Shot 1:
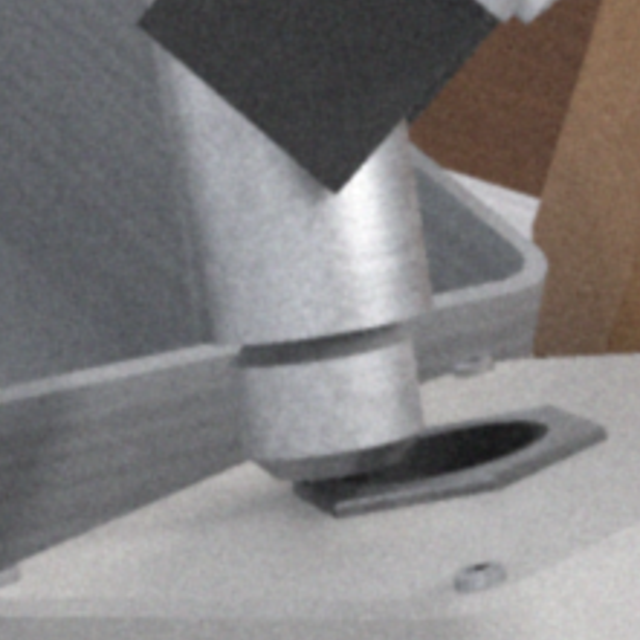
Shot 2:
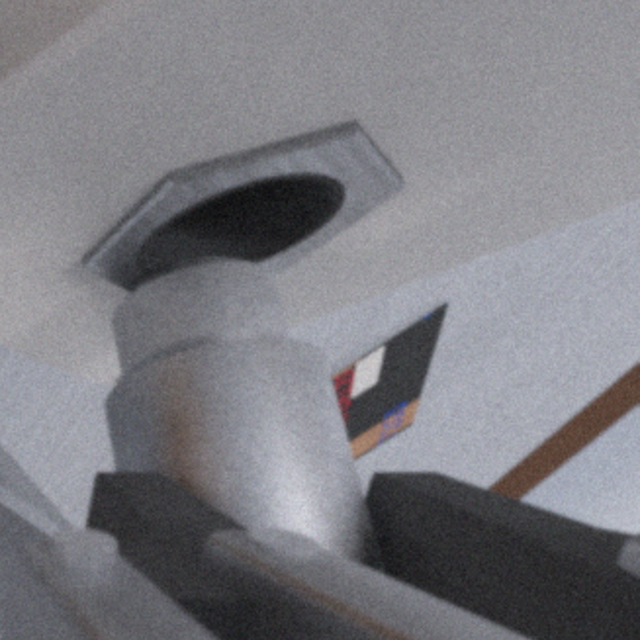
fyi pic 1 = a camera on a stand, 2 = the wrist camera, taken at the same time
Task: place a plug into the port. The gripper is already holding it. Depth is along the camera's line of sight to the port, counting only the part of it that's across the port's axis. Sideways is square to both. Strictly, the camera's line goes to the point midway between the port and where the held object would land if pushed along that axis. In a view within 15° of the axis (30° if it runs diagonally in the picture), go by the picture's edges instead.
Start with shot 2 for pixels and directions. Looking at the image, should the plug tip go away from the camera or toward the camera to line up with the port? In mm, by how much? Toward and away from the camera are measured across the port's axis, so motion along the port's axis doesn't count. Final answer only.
9 mm toward

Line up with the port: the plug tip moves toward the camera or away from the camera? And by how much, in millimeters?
9 mm toward

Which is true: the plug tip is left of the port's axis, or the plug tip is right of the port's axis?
left

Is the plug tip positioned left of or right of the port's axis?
left

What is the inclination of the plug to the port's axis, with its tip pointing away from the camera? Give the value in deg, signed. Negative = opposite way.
6

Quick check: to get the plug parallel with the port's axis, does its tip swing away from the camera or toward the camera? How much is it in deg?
6 deg toward
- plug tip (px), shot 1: [338, 467]
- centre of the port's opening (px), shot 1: [446, 452]
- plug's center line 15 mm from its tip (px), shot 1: [314, 312]
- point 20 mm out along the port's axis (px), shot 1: [397, 250]
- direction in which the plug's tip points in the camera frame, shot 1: [0.15, 0.99, 0.08]
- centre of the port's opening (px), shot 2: [235, 232]
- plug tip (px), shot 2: [186, 287]
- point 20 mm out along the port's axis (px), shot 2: [279, 397]
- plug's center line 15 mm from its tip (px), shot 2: [210, 395]
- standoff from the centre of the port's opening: 1 mm
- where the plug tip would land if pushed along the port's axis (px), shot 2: [185, 281]
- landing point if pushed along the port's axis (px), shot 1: [340, 475]
